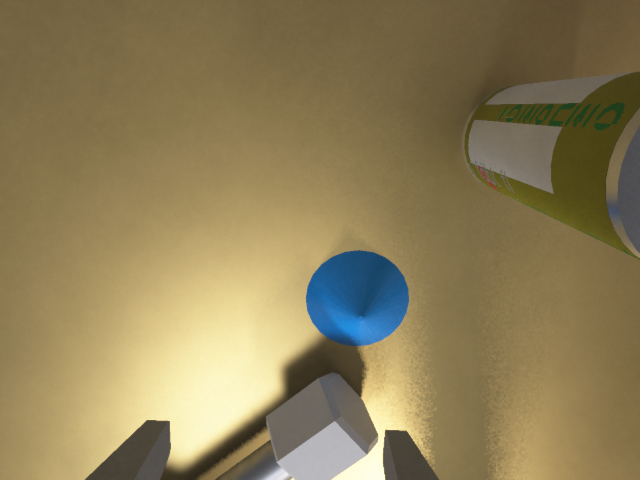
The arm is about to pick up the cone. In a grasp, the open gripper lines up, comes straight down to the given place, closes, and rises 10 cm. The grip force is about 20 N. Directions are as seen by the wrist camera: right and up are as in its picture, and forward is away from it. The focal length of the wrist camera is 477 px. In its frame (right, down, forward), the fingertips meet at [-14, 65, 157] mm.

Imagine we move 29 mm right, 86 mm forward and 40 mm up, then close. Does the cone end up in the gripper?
No.

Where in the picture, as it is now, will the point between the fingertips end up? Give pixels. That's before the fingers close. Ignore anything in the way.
[349, 289]
